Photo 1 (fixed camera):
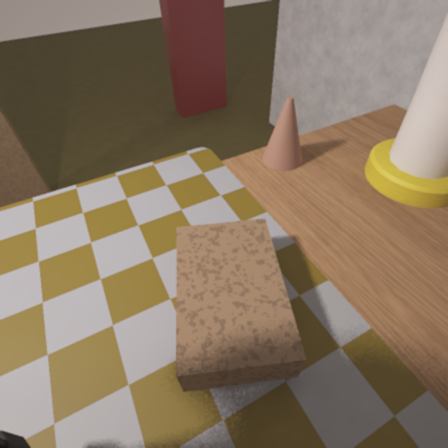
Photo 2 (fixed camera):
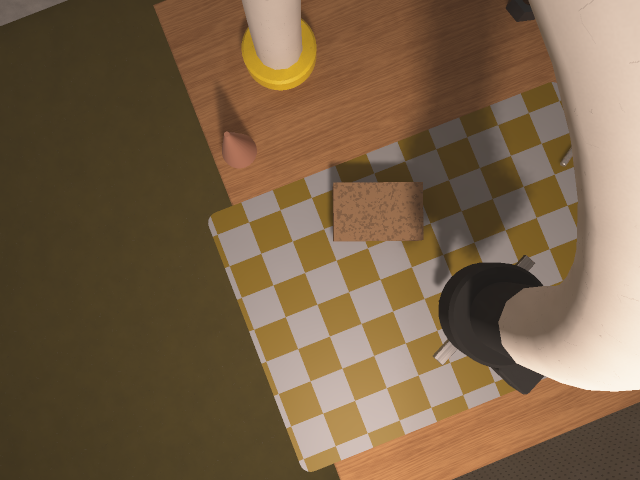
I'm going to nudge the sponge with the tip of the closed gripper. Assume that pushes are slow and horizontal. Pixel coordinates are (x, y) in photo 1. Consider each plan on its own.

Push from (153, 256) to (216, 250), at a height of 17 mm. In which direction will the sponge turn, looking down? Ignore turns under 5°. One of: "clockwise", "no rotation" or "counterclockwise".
clockwise

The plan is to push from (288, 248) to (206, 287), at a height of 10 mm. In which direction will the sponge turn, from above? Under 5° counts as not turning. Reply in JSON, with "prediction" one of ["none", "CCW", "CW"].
{"prediction": "CCW"}

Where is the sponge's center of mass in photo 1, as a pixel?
(230, 293)

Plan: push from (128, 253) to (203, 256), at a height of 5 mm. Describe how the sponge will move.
It slides, and turns clockwise by about 20° (seen from above).

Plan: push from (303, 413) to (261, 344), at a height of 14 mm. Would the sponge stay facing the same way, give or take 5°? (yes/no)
yes

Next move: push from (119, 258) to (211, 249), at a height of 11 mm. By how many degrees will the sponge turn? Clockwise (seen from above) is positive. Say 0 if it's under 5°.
24

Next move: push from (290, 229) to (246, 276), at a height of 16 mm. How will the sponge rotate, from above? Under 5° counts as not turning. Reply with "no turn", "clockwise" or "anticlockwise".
anticlockwise

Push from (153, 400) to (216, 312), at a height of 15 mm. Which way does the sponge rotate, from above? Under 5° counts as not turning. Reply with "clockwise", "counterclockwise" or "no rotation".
counterclockwise

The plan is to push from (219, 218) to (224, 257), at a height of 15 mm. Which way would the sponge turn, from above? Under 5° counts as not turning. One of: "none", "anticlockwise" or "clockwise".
none
